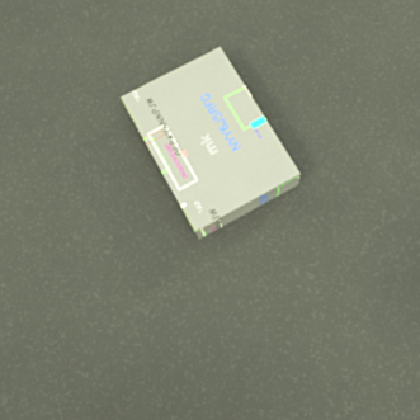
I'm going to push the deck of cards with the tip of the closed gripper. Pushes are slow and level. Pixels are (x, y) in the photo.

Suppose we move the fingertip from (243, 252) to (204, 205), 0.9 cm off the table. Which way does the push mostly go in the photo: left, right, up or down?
up

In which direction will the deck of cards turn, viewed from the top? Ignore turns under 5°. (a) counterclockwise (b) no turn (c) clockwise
c
